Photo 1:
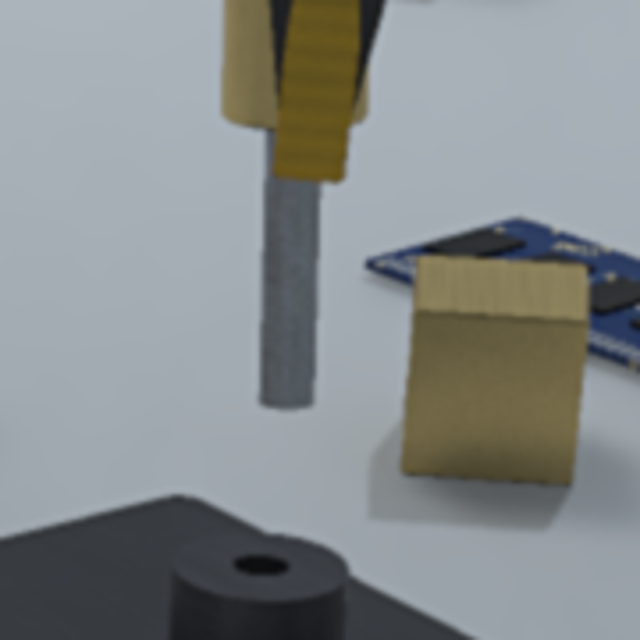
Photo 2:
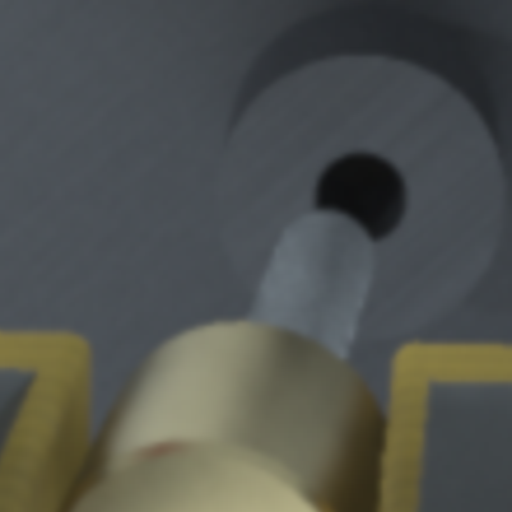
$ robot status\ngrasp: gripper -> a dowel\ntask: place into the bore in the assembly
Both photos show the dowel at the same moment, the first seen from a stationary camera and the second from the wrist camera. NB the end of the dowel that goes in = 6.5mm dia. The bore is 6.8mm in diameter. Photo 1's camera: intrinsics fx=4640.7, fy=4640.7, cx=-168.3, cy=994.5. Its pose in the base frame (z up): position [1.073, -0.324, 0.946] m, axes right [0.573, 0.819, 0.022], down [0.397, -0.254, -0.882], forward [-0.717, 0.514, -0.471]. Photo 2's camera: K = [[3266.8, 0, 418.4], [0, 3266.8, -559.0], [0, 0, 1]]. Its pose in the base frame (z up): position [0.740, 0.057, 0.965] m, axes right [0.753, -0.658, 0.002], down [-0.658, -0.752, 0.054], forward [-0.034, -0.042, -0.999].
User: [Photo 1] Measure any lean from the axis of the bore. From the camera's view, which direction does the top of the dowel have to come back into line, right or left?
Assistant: Right
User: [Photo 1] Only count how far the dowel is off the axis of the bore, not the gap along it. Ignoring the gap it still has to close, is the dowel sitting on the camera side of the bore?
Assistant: No
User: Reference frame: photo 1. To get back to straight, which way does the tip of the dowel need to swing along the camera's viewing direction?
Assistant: Away from the camera
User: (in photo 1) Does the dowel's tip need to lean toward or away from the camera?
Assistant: It needs to lean away from the camera.
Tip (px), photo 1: (286, 403)
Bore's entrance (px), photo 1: (261, 565)
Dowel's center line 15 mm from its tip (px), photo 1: (290, 274)
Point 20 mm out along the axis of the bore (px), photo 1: (272, 404)
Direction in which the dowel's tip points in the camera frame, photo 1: [0.01, 0.93, 0.38]
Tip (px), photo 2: (325, 259)
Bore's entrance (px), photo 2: (360, 198)
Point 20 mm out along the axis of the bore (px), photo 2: (355, 285)
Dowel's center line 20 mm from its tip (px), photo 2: (282, 375)
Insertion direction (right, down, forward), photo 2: [0.00, -0.05, 1.00]
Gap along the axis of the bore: 19.5 mm
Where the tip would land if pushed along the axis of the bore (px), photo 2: (332, 176)
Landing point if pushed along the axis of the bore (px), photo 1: (275, 559)
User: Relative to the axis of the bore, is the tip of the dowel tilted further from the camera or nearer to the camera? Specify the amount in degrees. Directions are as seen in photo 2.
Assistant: Nearer, 3 deg
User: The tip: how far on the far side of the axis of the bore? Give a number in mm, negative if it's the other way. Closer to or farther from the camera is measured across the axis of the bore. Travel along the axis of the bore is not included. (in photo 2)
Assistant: -1.5
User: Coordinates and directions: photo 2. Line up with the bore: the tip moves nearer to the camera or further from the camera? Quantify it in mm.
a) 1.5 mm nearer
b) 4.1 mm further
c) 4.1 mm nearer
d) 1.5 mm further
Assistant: d
